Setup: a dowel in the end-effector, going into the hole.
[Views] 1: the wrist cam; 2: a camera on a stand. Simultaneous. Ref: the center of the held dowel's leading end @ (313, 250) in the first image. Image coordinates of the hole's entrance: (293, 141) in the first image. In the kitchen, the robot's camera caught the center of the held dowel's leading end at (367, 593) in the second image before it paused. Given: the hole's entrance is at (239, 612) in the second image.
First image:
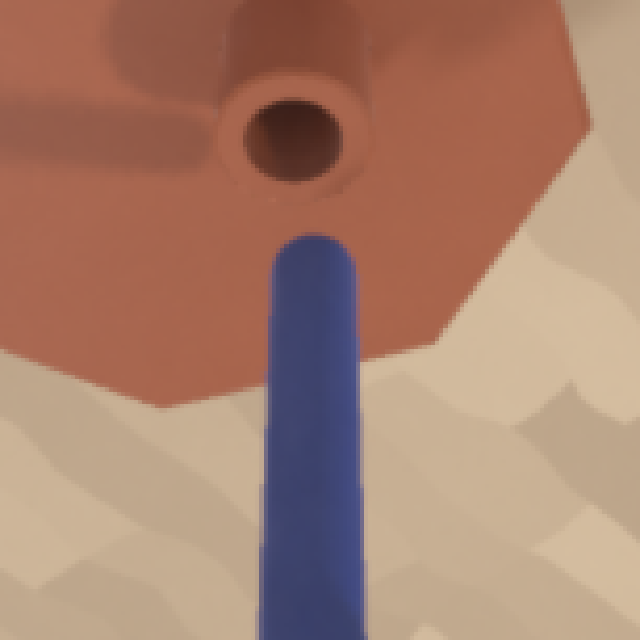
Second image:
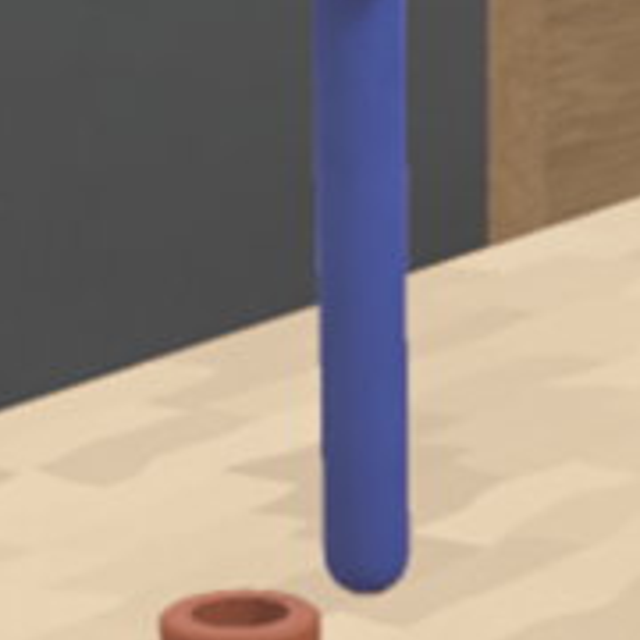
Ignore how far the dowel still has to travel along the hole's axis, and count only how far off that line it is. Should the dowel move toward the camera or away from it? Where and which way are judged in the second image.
toward
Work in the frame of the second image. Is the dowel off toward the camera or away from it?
away
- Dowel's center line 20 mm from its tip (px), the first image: (312, 432)
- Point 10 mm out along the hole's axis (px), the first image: (291, 223)
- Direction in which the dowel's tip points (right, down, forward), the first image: [-0.02, -0.58, 0.81]
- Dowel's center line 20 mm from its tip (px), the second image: (363, 338)
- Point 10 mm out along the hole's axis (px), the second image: (236, 484)
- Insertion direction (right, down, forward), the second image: [0.00, 0.94, 0.33]
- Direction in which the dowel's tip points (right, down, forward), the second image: [0.00, 0.94, 0.33]
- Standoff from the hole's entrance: 0 mm
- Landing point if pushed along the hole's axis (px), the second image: (367, 595)
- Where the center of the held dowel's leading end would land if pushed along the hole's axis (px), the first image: (313, 249)
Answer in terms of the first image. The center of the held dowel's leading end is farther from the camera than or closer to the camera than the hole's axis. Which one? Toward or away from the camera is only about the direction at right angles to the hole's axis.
Farther
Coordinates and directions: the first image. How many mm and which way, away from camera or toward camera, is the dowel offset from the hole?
10 mm away from the camera.
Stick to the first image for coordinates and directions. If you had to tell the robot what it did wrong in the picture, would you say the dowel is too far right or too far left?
I'd say it's too far right.
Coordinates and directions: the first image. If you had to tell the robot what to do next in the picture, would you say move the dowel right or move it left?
I'd say move it left.
